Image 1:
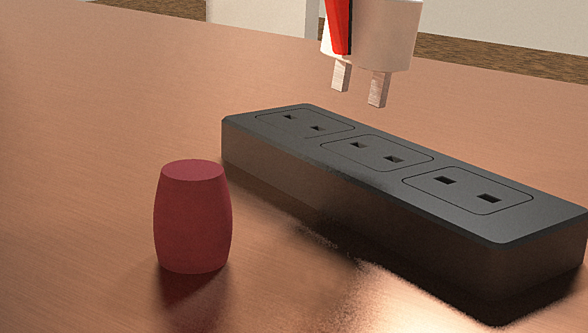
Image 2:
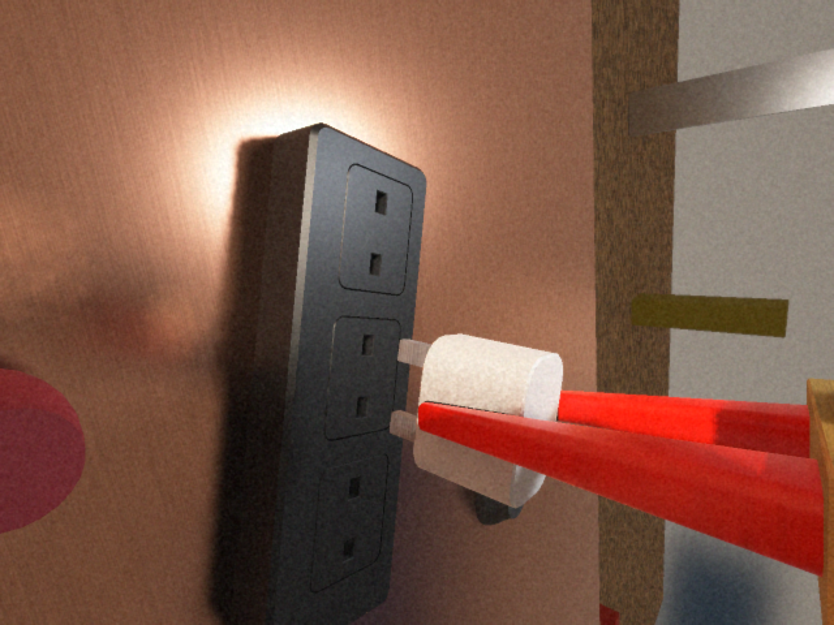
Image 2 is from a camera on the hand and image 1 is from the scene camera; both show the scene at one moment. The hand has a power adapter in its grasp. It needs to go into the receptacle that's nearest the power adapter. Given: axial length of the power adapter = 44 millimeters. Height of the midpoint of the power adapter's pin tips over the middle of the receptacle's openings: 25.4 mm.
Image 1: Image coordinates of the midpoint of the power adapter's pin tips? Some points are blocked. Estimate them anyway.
x=357, y=97
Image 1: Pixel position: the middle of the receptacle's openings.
x=376, y=151
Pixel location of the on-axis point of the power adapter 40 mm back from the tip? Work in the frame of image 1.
x=374, y=2
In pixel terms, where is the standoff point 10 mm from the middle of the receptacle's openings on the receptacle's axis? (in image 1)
x=377, y=130
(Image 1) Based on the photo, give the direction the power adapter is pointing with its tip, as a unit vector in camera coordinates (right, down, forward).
[-0.14, 0.92, 0.36]
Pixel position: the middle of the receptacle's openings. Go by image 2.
x=365, y=376
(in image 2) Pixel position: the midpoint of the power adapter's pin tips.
x=397, y=385
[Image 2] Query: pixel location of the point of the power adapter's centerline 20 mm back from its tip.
x=454, y=402
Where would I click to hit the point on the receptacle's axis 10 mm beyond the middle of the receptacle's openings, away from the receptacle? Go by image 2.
x=386, y=381
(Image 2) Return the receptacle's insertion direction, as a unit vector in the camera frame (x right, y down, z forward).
[-0.77, -0.07, 0.63]
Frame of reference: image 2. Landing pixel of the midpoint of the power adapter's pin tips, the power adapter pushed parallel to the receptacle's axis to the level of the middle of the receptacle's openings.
x=340, y=372
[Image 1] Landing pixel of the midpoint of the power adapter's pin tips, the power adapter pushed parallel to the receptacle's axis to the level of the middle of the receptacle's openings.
x=352, y=154
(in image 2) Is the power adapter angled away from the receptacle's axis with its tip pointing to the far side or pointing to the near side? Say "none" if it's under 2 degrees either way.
near side
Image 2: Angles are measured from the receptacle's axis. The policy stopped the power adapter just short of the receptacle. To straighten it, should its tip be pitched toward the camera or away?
Its tip should be pitched away from the camera.
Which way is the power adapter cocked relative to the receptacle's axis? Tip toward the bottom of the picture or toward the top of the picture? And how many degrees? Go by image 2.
up, 3 degrees
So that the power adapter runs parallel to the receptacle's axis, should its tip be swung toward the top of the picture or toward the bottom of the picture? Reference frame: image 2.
down
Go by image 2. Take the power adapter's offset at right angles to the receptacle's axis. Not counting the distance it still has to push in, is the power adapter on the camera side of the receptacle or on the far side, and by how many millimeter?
On the camera side, 12 mm.
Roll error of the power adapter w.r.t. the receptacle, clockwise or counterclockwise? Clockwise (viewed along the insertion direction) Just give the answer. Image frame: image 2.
counterclockwise
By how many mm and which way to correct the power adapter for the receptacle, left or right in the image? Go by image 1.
10 mm right
